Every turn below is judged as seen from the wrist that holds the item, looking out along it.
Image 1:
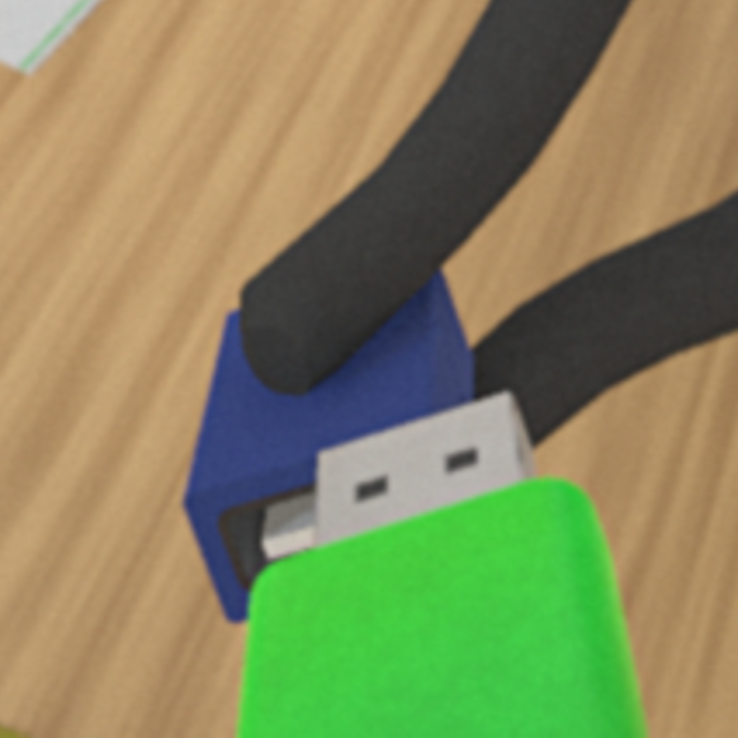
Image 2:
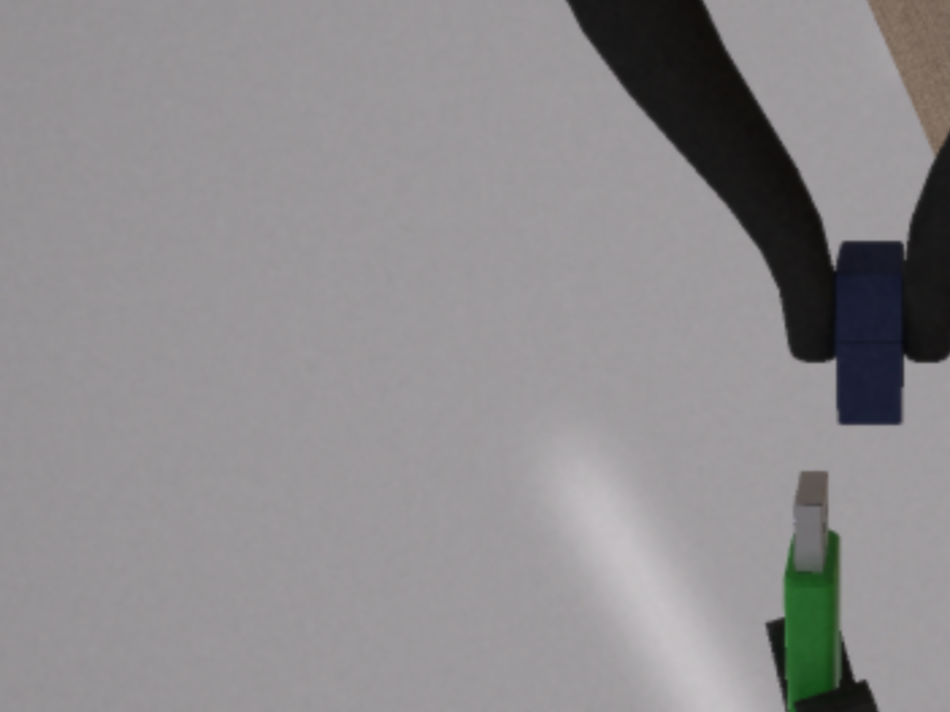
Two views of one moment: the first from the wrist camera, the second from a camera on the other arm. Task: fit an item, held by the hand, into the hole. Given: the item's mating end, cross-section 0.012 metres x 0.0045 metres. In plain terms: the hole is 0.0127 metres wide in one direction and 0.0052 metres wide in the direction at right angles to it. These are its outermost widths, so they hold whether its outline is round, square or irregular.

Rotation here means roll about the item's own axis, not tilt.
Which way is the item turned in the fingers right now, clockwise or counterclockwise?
counterclockwise
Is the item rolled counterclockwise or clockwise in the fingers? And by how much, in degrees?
counterclockwise, 18 degrees
